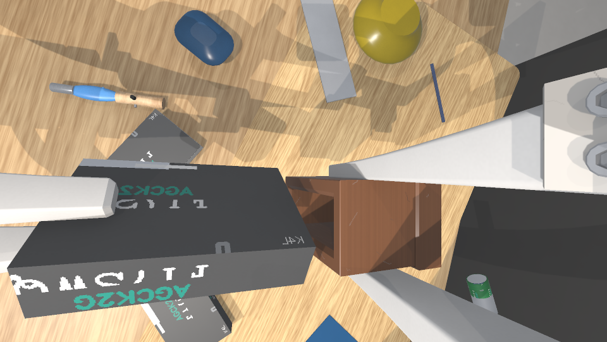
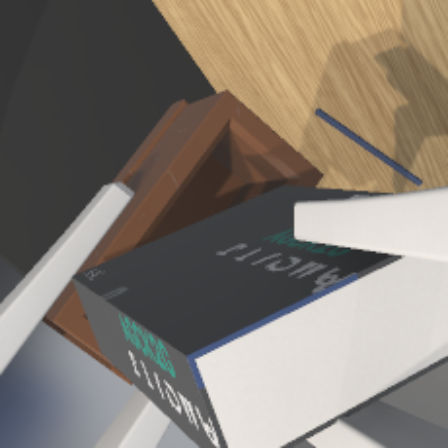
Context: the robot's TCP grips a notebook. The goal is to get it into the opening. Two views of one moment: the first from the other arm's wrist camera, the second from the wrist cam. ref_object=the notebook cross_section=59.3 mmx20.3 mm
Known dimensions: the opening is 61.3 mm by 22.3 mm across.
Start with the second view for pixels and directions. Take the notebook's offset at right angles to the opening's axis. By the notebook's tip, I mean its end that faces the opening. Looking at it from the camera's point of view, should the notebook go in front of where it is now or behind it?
behind
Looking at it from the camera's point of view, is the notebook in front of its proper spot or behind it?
front
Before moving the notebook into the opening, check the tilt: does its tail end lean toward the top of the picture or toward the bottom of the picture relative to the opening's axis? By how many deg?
3.8° down
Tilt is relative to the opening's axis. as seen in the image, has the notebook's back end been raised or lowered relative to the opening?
it's been lowered.
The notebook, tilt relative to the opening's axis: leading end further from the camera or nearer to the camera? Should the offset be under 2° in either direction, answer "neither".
neither
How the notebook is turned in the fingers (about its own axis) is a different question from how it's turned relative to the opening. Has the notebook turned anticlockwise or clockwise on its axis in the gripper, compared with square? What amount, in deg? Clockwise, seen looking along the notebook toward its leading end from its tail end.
22.2° anticlockwise
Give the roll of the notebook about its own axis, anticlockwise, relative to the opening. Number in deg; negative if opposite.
-30.1
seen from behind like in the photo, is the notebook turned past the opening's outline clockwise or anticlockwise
clockwise
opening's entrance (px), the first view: x=305, y=213
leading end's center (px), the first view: x=288, y=217
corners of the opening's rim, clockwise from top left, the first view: x=288, y=188, x=331, y=197, x=331, y=252, x=288, y=224
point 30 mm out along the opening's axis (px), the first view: x=246, y=217
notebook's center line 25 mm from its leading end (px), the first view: x=235, y=218
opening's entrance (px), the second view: x=197, y=243
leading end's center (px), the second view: x=196, y=266
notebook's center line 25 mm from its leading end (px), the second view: x=232, y=279
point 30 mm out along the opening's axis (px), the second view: x=240, y=246
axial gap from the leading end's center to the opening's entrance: 11 mm
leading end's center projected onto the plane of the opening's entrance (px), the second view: x=182, y=263
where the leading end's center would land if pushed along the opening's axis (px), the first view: x=310, y=216
